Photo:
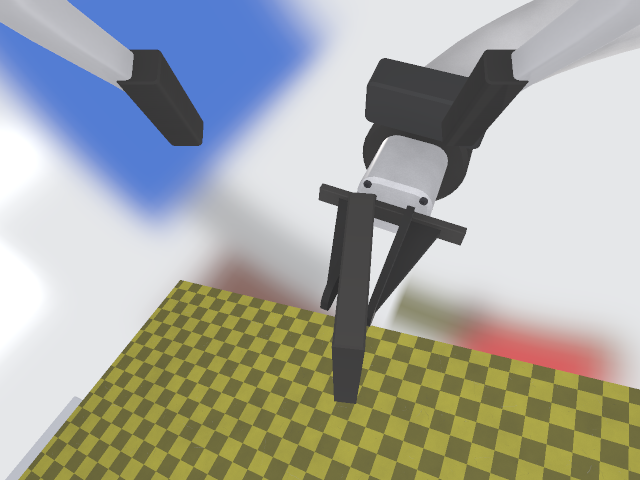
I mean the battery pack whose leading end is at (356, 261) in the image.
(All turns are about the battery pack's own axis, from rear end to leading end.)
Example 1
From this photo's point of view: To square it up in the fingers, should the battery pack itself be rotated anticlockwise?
No
